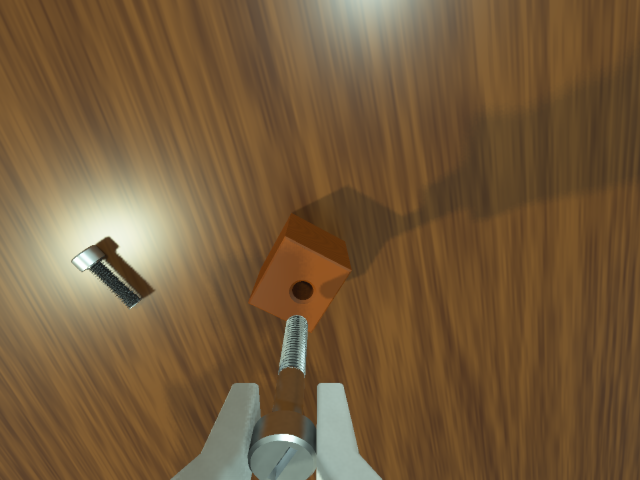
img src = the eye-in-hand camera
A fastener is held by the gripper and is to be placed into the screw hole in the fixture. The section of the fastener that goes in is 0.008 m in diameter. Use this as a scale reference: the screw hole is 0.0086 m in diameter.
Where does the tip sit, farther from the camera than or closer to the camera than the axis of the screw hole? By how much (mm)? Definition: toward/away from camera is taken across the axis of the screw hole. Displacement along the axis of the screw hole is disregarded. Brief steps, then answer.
Tip at (297,323), screw hole at (302,292)
Gap along the axis ≈ 15.2 mm
Pushed straight in, it lands at (299,302)
Its miss has a component of 10.6 px farther from the camera
Scale that way ≈ 2.19 px/mm
Offset = 10.6 / 2.19 = 4.8 mm
=> farther, 4.8 mm
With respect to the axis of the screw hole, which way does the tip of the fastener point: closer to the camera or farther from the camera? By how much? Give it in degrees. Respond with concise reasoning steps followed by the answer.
Tip at (297,323)
50 mm back along its center line: (283,448)
If it were straight, that would be at (285,450)
The difference has a component of 1.4 px closer to the camera
At about 3.29 px/mm, that's 1.4 / 3.29 = 0.4 mm
Its tail end leans asin(0.4 / 50) = 0° that way
=> 0°
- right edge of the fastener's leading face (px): (307,324)
